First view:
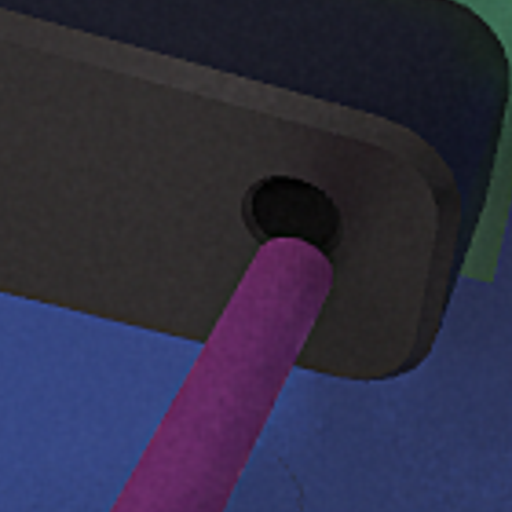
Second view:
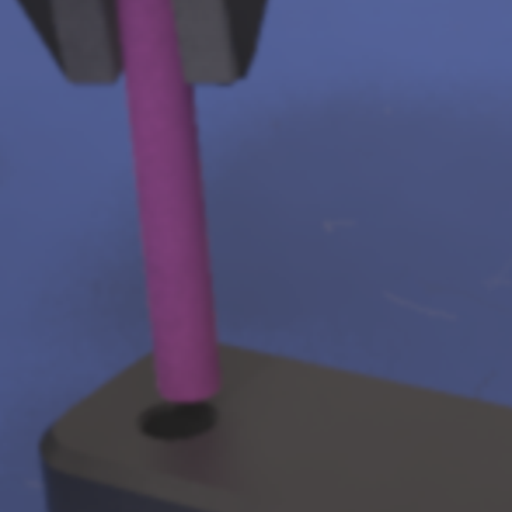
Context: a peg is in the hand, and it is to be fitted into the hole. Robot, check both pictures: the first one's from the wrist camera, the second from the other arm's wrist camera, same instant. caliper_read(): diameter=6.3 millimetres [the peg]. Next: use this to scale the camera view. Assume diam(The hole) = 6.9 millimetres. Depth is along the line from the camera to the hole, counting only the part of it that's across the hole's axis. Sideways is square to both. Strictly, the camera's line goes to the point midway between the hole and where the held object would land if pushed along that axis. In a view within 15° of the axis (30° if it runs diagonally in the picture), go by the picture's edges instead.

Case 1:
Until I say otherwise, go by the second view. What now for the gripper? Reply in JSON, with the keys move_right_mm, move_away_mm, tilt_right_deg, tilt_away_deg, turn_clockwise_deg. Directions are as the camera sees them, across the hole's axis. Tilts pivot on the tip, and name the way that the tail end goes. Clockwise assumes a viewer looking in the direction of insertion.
{"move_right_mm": -1.5, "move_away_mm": -3.5, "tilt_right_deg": 0, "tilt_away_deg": 0, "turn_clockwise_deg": 0}
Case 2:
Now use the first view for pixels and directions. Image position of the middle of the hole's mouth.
(292, 219)
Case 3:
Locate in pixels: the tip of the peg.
(294, 269)
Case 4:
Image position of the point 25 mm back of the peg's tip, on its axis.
(183, 482)
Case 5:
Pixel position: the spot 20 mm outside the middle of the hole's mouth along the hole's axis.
(205, 376)
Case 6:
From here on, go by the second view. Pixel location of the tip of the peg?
(189, 386)
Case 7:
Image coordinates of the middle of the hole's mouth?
(177, 419)
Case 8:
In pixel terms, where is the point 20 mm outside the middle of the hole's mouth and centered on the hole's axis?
(158, 230)
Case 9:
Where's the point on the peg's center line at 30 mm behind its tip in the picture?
(161, 99)
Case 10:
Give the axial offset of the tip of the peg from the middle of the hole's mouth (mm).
2 mm
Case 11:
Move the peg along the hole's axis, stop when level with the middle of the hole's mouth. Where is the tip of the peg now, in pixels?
(191, 400)
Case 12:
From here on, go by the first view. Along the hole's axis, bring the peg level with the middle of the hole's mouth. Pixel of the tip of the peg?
(300, 258)
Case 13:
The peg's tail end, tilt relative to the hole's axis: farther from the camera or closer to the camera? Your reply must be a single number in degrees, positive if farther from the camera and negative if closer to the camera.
0
